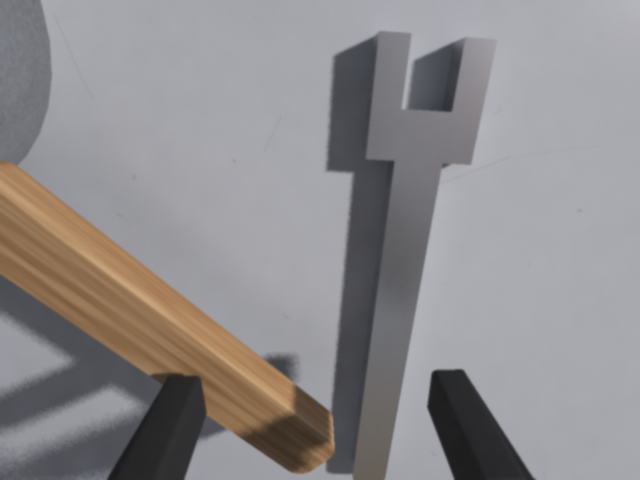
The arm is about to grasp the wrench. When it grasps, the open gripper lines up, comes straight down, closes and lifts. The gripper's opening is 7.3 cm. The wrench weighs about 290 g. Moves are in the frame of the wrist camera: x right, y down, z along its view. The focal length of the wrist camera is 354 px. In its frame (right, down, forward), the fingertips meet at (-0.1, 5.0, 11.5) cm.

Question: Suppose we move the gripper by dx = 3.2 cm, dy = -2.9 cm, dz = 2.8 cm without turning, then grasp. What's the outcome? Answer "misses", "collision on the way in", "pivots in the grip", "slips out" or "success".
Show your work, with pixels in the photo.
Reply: Open fingertips: (307, 292) and (486, 288)
Their height above the table: 0.6 cm
Way in: clear.
The fingers overlap it by 0.4 cm from their tips.
Width at the pads: 1.7 cm
Once gripped, the pads press on it head-on.
Weight: about 290 g
Center of mass: (395, 289), 0.1 cm horizontally from the middle of where it's gripped
The pads can hold that.
Answer: success
